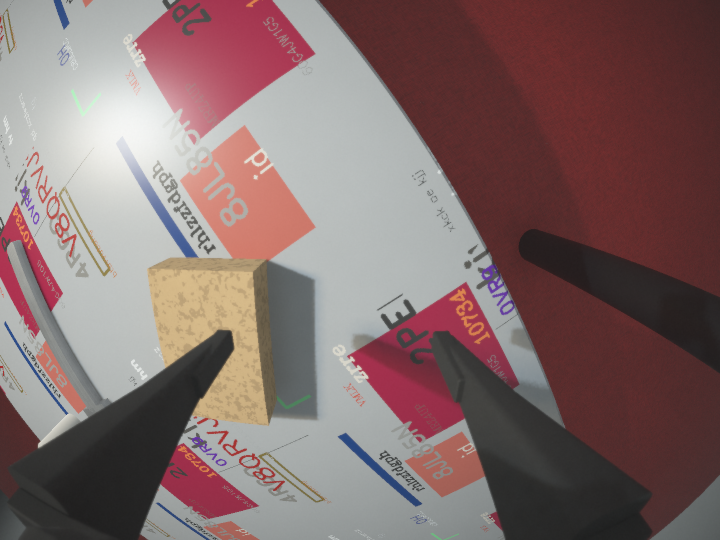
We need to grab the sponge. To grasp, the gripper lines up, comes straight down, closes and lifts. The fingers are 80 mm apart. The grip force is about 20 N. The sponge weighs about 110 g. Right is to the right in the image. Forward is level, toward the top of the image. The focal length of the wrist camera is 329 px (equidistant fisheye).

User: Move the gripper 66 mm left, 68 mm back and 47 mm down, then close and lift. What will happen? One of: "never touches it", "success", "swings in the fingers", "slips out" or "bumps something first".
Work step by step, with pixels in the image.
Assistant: Open fingertips: (182, 393) and (297, 403)
Their height above the table: 6 mm
Way in: clear.
The fingers overlap it by 19 mm from their tips.
Width at the pads: 59 mm
Once gripped, the pads press on it head-on.
Weight: about 110 g
Center of mass: (215, 343), 45 mm horizontally from the middle of where it's gripped
The pads can hold that.
Answer: success

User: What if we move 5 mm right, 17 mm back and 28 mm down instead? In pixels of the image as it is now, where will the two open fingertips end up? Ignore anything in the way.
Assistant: (266, 345) and (427, 344)

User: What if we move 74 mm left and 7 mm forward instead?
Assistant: (98, 316) and (245, 325)
